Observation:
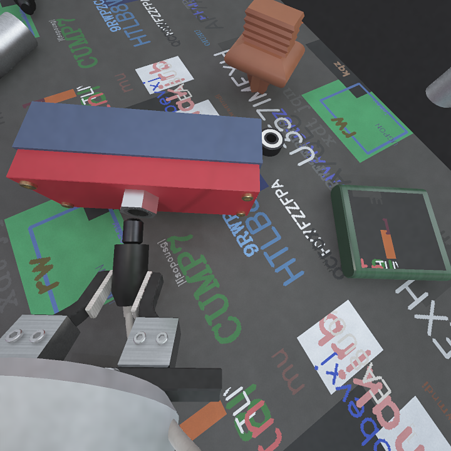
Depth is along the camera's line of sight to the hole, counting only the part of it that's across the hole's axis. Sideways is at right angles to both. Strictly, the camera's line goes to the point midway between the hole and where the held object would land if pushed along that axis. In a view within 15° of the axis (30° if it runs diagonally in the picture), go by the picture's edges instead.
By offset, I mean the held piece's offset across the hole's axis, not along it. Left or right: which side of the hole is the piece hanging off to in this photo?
left
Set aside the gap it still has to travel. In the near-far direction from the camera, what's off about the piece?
It's too far from the camera.
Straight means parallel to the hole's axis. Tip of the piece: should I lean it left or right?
Right.
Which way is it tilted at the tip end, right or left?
left
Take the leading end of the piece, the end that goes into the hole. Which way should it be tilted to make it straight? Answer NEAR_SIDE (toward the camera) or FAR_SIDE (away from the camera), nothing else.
FAR_SIDE
